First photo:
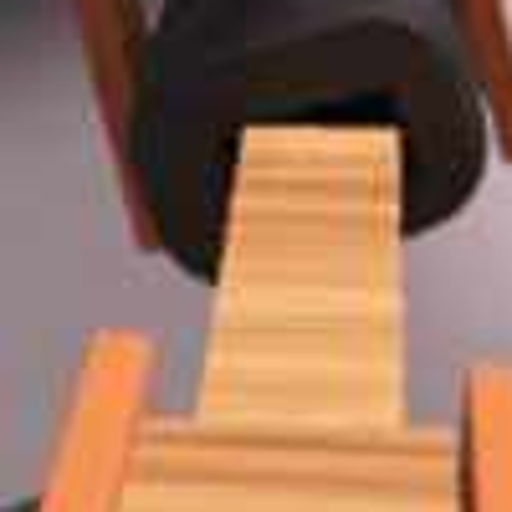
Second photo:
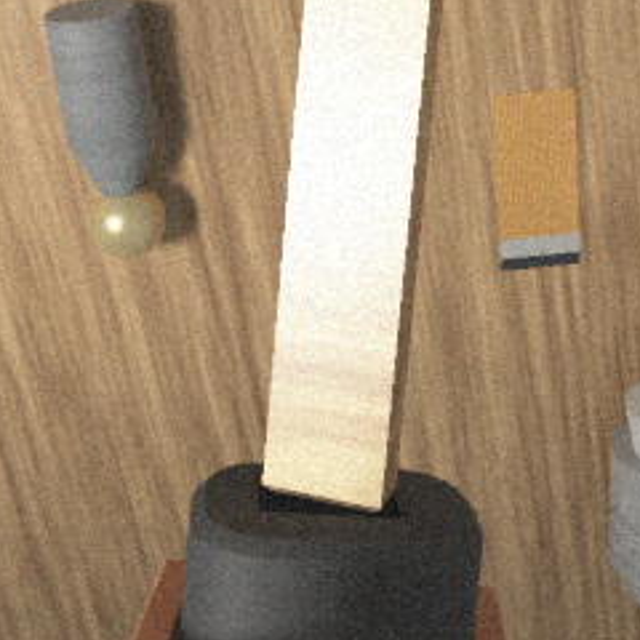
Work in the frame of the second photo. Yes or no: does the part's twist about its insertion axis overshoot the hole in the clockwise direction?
Yes
